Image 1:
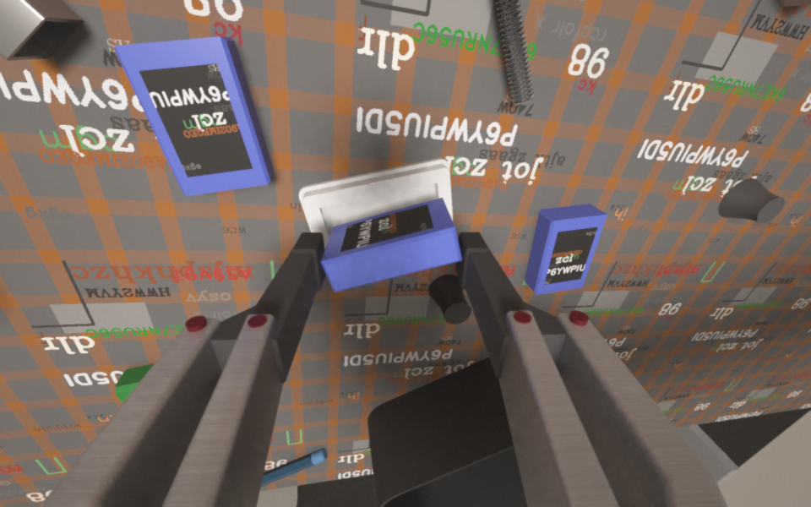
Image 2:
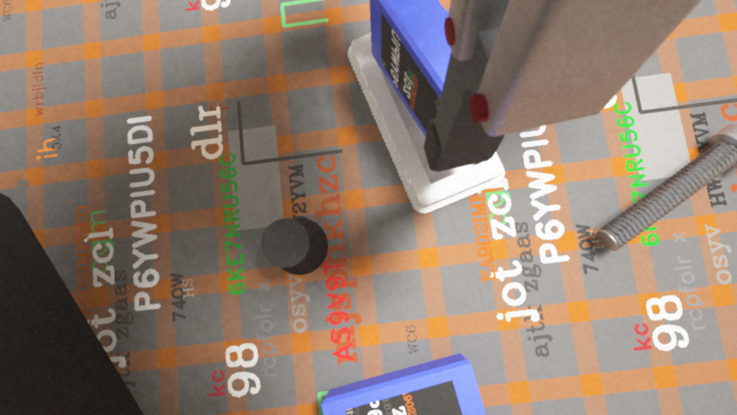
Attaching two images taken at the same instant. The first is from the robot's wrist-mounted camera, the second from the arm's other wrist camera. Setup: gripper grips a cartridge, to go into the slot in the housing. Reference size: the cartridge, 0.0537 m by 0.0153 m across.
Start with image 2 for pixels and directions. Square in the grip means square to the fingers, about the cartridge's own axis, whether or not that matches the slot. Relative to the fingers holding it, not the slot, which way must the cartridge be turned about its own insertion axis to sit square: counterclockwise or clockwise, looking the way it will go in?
Clockwise

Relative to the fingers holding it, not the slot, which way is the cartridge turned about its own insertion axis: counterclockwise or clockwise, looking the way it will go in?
Counterclockwise

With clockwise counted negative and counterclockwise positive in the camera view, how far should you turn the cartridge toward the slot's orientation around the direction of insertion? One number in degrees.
-6.6°

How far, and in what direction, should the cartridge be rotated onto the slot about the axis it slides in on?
6.6 degrees clockwise

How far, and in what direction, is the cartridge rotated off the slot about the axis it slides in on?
6.6 degrees counterclockwise

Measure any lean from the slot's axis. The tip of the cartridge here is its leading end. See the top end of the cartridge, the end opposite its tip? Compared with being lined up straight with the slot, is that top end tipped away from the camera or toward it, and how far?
Away from the camera, 9.8 degrees.

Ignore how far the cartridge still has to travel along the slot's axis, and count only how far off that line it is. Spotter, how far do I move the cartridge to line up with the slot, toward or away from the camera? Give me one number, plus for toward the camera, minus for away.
-2.9 mm

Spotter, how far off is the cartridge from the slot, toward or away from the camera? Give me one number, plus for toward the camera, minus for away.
+2.9 mm
